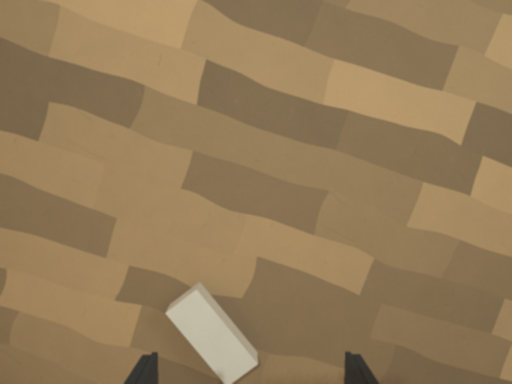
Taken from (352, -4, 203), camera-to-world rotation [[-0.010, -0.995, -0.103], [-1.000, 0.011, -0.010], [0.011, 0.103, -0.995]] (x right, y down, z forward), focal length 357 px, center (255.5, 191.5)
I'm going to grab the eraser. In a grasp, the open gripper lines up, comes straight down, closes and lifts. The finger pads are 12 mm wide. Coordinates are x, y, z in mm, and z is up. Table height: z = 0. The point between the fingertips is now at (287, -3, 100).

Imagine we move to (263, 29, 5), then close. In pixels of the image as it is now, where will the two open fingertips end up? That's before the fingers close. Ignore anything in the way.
(147, 310) and (246, 310)

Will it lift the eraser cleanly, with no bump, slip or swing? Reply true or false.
true
